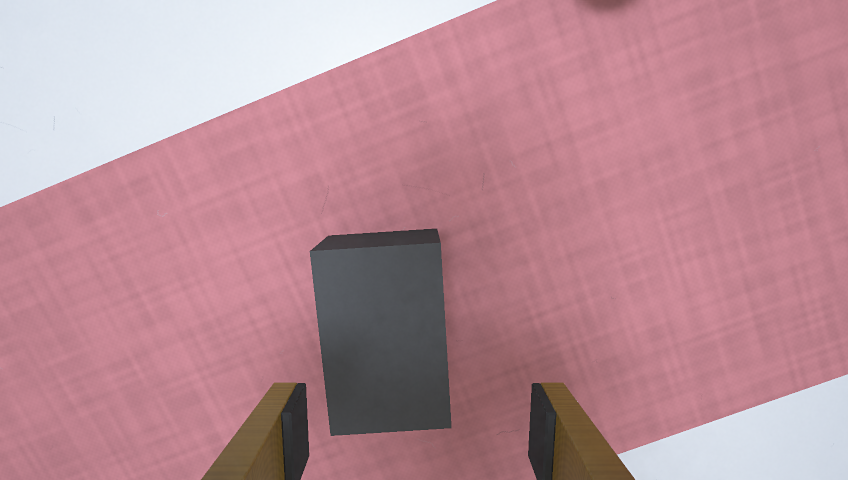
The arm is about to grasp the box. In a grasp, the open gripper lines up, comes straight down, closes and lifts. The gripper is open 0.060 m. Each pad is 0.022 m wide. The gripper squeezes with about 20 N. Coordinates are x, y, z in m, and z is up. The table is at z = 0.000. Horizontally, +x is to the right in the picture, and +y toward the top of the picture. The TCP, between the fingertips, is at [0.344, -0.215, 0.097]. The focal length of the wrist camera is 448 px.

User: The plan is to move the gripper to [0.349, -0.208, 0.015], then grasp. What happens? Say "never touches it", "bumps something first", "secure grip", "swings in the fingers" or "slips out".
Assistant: bumps something first

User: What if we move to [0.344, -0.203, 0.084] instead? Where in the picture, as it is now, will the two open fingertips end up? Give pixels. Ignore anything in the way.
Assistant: [316, 359] and [520, 359]

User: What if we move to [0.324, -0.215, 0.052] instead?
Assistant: [284, 349] and [446, 350]

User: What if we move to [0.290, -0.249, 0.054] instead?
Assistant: [197, 439] and [356, 438]

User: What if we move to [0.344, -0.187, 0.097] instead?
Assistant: [303, 323] and [533, 323]

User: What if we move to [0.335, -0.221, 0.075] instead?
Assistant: [296, 399] and [484, 399]

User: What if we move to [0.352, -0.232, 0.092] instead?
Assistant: [345, 465] and [553, 465]

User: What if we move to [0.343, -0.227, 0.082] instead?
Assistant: [319, 430] and [515, 430]
